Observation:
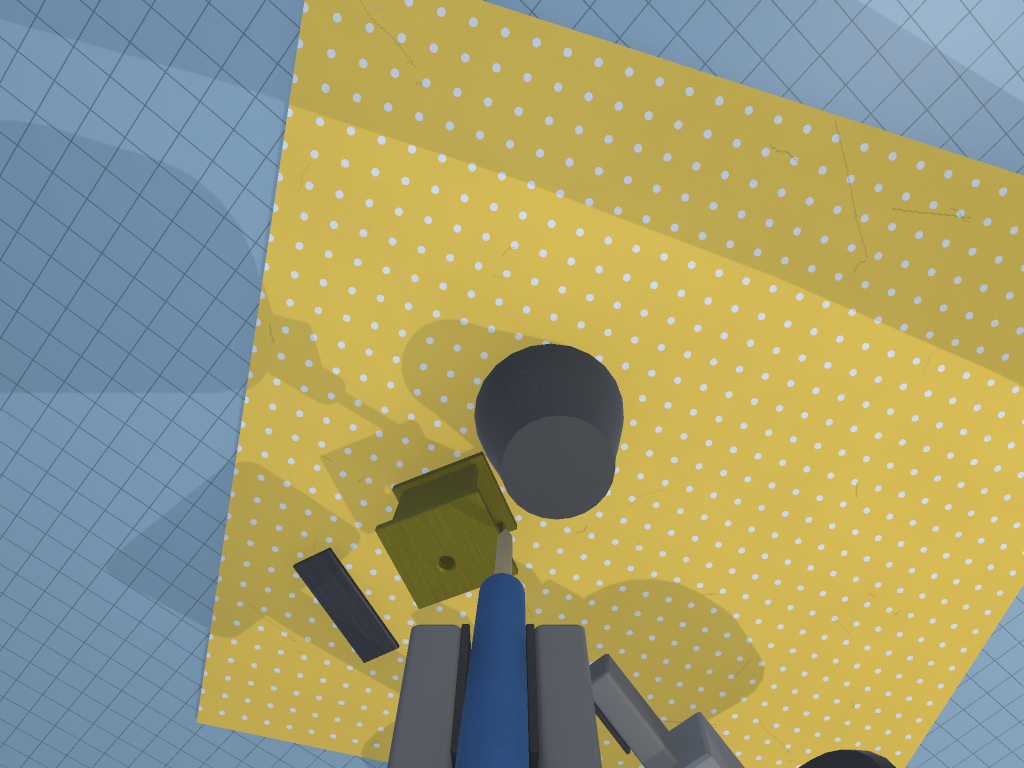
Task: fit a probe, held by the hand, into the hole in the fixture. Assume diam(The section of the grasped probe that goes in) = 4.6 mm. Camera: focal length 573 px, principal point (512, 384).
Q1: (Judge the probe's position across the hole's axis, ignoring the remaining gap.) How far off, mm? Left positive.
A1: -17.6 mm

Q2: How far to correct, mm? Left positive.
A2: 17.6 mm

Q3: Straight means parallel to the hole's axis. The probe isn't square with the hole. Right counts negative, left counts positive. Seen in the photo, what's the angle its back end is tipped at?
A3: 2°

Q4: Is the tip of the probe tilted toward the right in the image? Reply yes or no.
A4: yes

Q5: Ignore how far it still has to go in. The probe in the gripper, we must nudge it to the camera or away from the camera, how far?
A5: Away from the camera, 14.6 mm.

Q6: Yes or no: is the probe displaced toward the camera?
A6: Yes

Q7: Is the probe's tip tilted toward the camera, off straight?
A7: No.

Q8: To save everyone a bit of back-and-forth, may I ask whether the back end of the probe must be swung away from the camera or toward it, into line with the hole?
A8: Away
